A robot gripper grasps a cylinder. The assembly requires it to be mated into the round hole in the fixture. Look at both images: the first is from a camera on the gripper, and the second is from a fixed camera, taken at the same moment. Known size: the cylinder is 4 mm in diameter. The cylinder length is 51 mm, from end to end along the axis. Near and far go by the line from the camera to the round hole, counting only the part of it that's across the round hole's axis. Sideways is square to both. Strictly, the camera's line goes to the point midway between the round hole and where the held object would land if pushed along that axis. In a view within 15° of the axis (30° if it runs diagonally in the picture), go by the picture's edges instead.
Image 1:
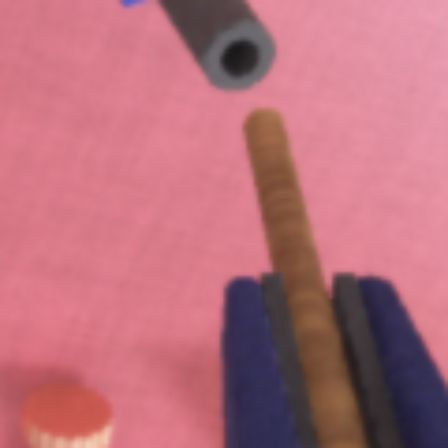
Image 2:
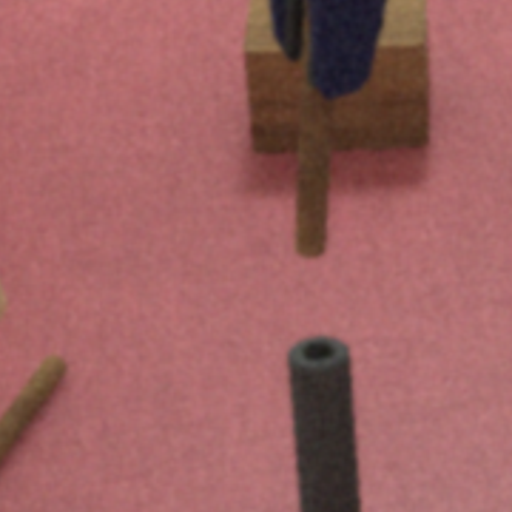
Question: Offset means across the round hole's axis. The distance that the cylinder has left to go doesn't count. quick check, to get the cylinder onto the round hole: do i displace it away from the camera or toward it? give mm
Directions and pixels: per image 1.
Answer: away from the camera, 3 mm
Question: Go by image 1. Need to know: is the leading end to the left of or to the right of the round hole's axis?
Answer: left
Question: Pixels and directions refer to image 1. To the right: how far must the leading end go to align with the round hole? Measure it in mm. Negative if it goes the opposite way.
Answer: 2
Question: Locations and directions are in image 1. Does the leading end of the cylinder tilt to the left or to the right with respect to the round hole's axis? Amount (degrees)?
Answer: right, 10°
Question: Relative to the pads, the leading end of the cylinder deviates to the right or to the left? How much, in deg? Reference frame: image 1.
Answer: 0°
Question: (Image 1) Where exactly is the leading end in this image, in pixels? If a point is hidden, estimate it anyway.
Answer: x=263, y=124
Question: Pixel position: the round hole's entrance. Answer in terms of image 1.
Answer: x=240, y=58
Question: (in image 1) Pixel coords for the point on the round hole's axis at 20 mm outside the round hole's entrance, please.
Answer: x=303, y=150
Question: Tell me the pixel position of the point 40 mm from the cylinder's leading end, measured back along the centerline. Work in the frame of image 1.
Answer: x=323, y=385
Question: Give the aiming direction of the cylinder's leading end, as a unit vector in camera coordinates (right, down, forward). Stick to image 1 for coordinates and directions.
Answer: [-0.02, -0.59, 0.81]
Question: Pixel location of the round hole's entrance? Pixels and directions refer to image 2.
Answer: x=318, y=351
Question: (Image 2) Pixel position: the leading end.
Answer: x=309, y=251
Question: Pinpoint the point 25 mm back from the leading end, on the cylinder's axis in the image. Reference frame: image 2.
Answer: x=317, y=93
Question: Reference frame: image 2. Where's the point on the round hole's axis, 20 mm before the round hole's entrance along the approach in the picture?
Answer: x=308, y=217
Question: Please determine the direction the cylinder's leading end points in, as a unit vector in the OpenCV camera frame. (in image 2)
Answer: [-0.06, 0.81, 0.58]
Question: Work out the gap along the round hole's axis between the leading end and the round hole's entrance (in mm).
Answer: 17 mm
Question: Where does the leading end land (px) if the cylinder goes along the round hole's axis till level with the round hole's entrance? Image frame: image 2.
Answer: x=318, y=366
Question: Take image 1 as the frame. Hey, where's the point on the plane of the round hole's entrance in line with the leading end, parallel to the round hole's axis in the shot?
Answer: x=211, y=46
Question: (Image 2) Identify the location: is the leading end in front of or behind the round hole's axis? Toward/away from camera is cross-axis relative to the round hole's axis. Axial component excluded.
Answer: in front
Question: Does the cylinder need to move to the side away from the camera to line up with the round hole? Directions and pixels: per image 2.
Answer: Yes
